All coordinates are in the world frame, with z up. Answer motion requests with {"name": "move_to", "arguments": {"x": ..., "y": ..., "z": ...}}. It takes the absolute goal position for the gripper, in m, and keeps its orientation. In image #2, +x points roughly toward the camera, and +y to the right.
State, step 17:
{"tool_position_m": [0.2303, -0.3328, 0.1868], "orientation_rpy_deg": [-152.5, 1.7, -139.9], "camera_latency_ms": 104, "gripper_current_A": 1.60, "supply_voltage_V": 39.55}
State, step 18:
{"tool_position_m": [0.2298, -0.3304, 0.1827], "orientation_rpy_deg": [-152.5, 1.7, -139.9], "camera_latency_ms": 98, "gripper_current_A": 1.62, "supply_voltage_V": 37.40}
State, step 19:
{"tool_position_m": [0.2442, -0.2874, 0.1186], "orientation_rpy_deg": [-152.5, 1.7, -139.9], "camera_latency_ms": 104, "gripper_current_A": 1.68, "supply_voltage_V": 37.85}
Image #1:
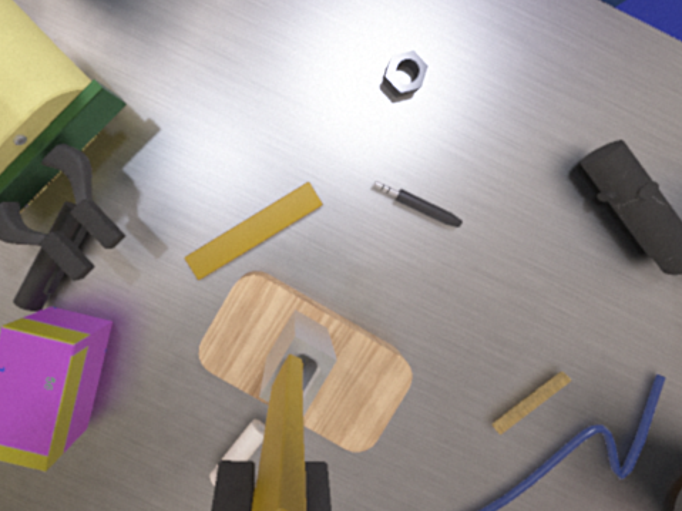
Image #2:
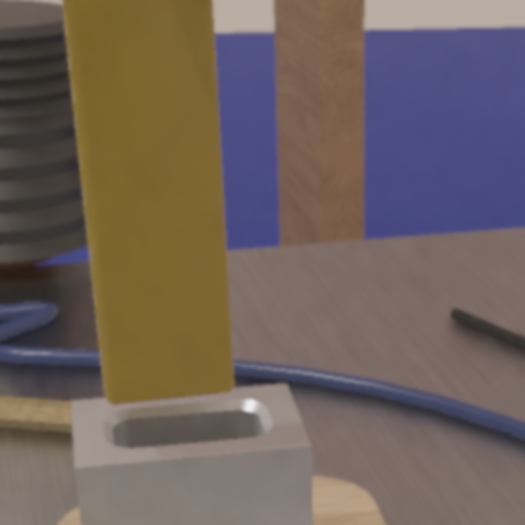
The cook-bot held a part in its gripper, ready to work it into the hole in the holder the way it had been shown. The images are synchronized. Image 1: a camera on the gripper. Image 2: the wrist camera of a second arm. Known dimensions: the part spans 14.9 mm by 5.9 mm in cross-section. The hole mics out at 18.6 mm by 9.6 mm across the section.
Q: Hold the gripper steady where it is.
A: {"name": "move_to", "arguments": {"x": 0.2442, "y": -0.2874, "z": 0.1186}}
